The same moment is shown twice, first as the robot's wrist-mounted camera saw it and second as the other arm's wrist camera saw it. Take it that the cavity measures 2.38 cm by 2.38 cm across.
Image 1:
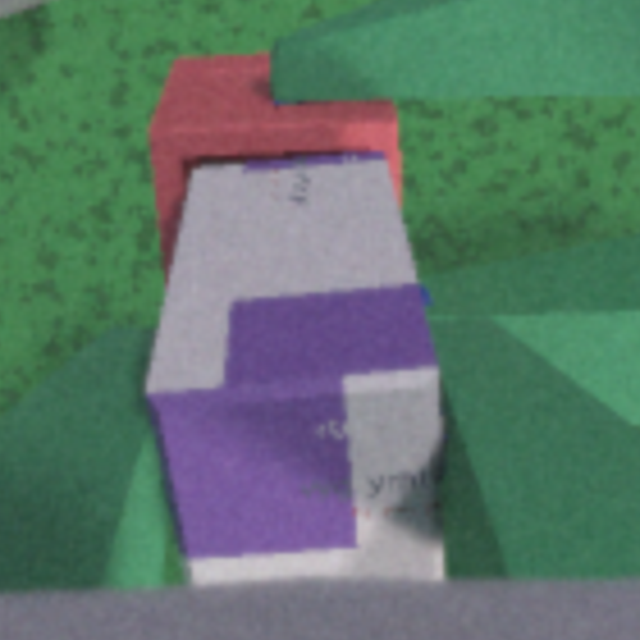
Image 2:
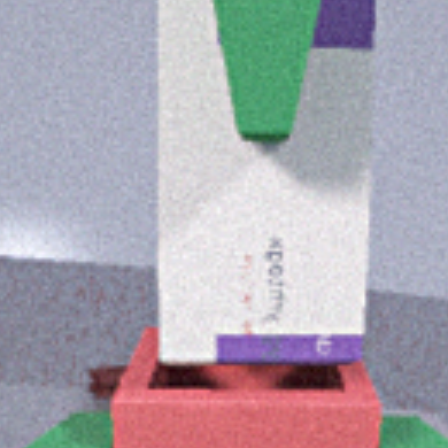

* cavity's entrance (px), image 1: (279, 239)
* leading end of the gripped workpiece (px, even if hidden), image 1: (297, 242)
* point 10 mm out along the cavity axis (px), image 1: (279, 274)
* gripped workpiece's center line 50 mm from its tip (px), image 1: (304, 494)
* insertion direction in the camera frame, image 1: [0.00, -0.44, 0.90]
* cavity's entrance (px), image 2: (247, 359)
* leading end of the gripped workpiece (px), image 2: (255, 339)
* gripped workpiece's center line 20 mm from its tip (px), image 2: (258, 182)
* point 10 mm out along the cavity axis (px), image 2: (248, 285)
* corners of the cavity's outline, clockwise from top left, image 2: (166, 333), (328, 335), (347, 392), (146, 389)
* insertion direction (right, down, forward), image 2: [-0.01, 0.95, 0.32]
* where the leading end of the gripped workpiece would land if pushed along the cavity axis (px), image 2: (255, 365)
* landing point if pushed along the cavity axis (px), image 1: (297, 231)
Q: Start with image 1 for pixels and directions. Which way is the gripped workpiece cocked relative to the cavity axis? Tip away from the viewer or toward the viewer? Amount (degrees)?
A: 0°
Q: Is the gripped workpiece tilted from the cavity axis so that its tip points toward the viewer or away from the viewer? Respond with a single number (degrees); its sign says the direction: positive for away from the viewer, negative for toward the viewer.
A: 0
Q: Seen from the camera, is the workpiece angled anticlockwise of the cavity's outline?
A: Yes
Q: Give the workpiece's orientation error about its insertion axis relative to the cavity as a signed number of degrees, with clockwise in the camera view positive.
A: -3°
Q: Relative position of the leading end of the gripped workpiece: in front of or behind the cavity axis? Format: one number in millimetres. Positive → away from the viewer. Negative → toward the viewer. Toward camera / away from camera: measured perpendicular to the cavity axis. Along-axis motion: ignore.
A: -1.2
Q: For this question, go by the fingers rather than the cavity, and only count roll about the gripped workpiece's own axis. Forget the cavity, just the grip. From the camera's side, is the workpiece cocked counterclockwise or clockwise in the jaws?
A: counterclockwise
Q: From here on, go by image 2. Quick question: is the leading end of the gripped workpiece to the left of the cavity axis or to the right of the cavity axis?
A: right
